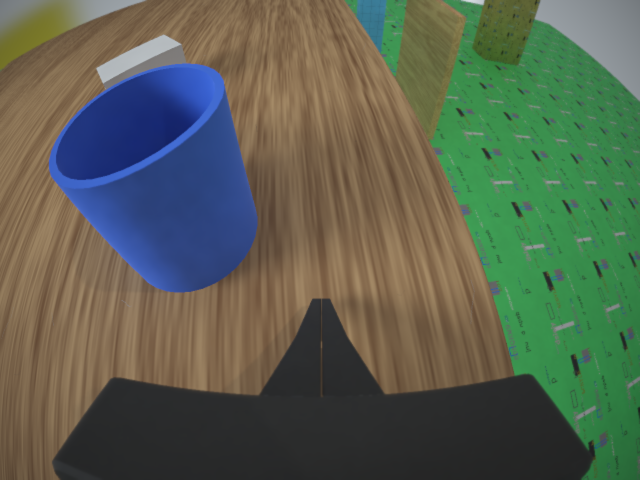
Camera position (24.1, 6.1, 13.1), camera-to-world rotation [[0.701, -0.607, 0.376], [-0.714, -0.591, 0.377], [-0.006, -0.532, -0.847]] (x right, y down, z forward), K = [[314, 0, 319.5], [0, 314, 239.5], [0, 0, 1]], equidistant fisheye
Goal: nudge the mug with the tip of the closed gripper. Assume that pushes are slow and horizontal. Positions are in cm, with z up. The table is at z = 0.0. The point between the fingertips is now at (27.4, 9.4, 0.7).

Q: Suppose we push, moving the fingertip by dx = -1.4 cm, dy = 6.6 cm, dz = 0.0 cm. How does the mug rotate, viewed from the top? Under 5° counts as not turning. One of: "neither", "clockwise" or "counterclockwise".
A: neither
